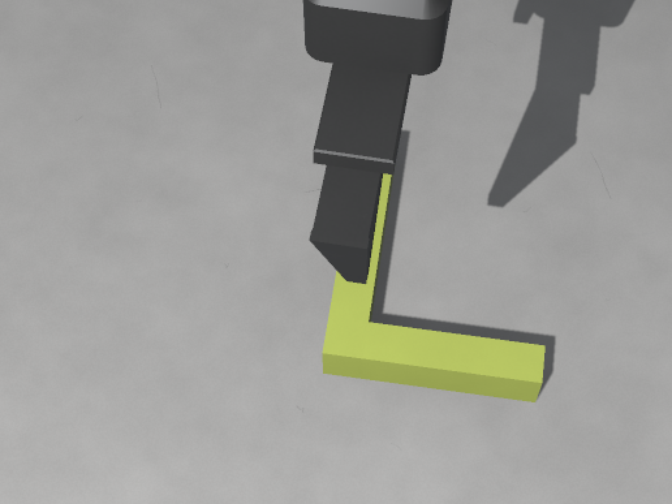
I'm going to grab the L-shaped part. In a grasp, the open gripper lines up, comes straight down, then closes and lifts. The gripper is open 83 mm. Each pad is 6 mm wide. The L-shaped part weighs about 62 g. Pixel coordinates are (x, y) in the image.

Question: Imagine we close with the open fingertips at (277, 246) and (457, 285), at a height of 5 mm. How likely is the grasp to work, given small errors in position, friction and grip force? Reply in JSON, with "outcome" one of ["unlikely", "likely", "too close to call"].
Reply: {"outcome": "likely"}
